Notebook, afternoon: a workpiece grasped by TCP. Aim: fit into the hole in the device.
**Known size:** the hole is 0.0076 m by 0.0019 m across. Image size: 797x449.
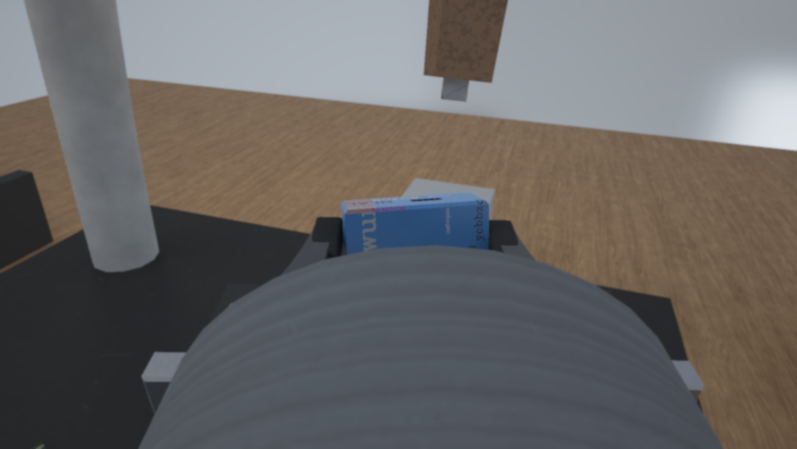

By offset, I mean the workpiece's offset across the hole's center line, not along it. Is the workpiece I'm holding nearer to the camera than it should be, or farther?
It's farther than it should be.
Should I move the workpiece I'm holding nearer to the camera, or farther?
I should move it nearer.
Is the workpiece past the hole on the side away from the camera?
Yes
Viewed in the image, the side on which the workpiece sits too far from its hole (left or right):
Right
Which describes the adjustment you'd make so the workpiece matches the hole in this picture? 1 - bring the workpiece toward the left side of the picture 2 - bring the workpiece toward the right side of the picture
1
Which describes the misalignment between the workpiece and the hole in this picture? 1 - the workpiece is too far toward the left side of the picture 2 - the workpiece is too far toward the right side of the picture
2
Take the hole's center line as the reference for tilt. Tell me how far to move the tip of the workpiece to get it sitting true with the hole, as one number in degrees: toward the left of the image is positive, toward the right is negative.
-8.4°
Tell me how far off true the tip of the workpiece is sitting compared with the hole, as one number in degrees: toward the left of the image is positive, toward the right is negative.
8.4°
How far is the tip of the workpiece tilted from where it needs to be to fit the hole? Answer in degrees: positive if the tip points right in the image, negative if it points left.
-8.4°
